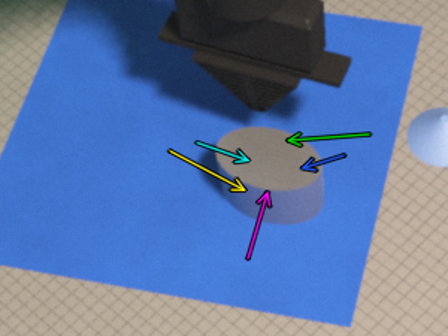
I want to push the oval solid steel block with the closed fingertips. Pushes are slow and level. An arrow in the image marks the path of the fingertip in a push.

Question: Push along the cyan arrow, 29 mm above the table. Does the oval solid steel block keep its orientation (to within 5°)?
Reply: Yes.
